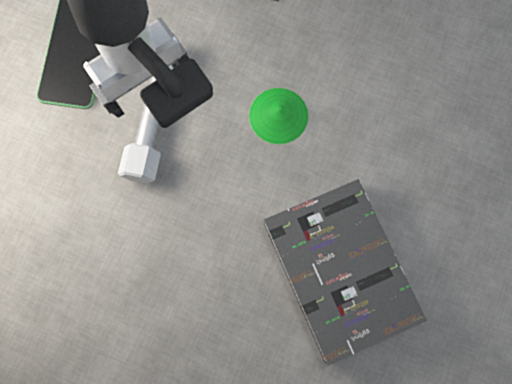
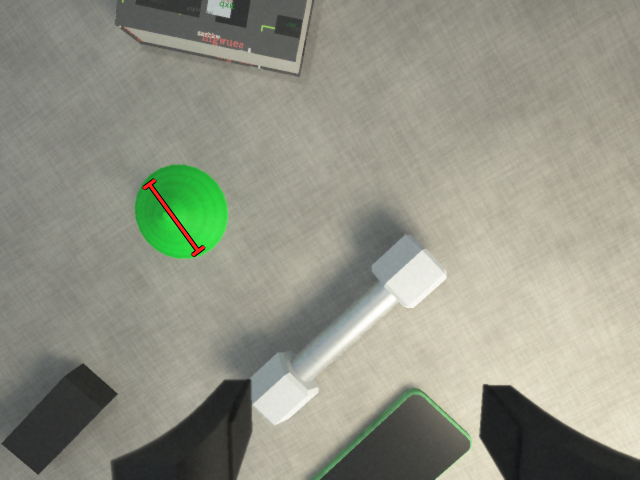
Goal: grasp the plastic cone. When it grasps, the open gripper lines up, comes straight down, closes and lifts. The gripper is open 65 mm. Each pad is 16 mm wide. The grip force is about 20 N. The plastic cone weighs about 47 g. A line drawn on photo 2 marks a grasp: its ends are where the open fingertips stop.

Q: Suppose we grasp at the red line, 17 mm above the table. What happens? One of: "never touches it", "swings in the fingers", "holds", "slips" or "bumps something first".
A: slips

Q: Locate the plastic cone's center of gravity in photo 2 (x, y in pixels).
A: [177, 213]
